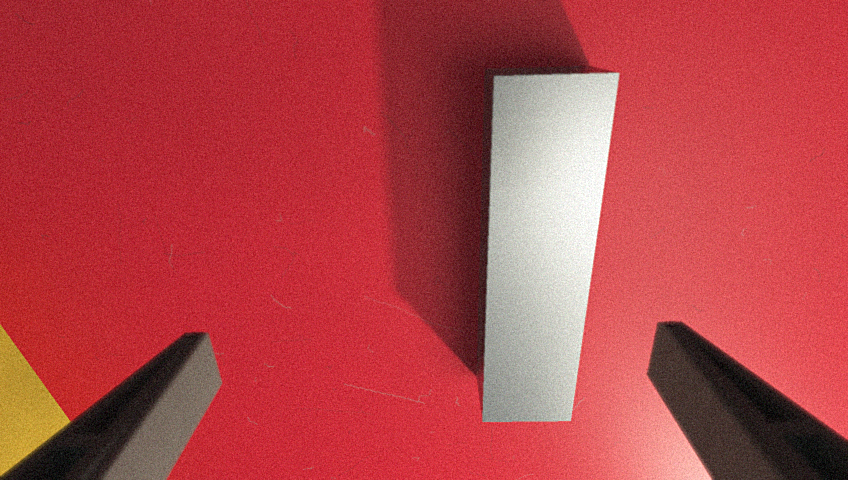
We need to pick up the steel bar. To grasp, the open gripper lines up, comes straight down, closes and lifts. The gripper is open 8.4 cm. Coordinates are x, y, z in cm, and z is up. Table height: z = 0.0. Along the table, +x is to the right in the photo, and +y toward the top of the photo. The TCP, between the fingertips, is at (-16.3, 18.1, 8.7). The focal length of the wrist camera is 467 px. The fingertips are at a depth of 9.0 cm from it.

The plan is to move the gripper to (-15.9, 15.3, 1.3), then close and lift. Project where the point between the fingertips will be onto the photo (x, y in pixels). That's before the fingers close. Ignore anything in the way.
(439, 286)

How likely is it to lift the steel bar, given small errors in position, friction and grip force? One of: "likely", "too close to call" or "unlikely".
unlikely
